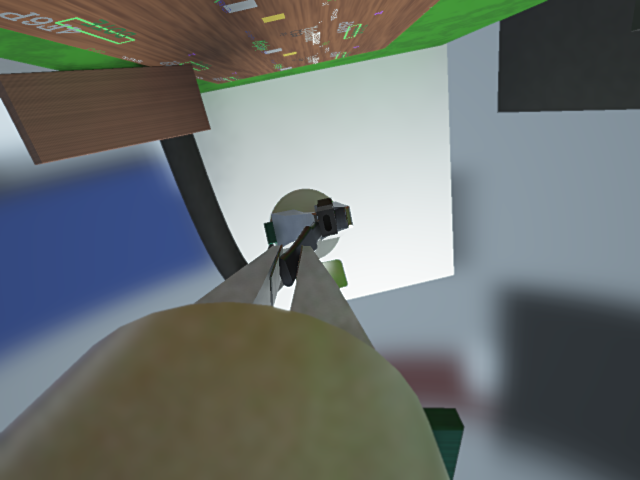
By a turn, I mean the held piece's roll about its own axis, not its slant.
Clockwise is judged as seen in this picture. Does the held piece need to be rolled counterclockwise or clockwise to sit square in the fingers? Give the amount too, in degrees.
clockwise, 18°
